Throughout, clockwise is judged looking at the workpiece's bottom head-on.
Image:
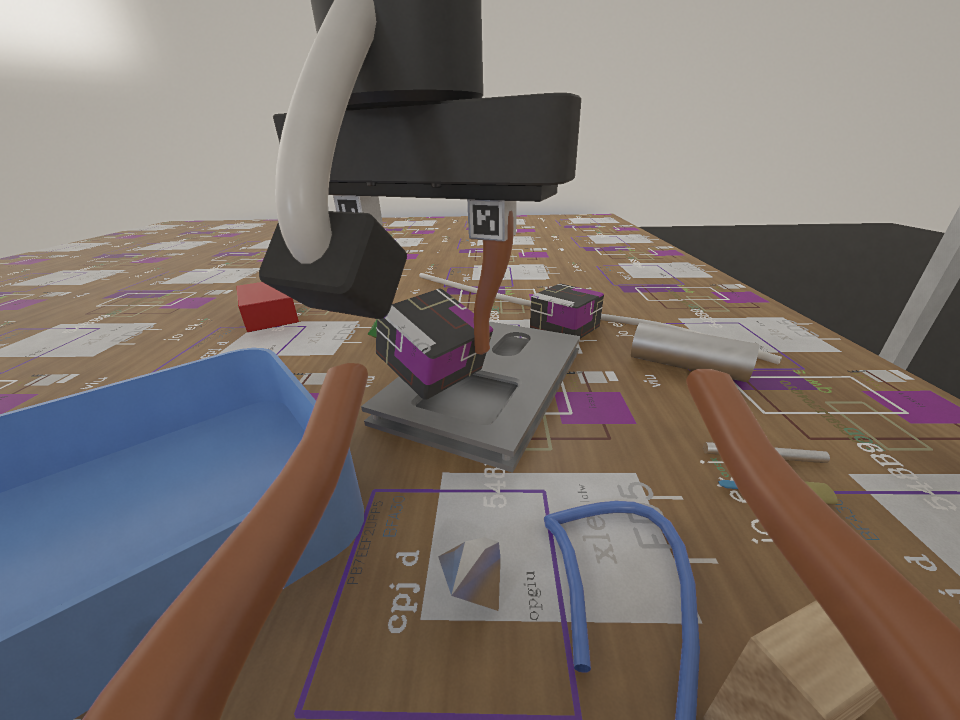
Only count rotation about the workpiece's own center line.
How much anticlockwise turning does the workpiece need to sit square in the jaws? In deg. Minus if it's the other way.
-19
